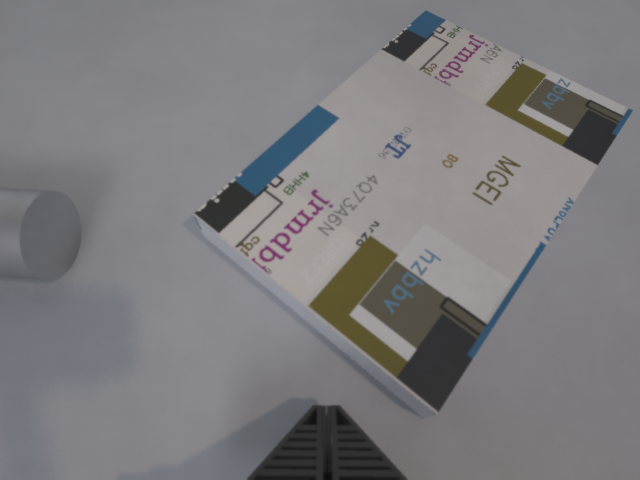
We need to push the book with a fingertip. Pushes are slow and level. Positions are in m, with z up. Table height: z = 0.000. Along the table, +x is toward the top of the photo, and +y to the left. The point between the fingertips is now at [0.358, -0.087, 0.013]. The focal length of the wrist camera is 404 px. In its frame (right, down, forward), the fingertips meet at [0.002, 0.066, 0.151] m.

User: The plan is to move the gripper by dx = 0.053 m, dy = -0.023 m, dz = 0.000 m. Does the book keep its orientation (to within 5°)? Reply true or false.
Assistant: true
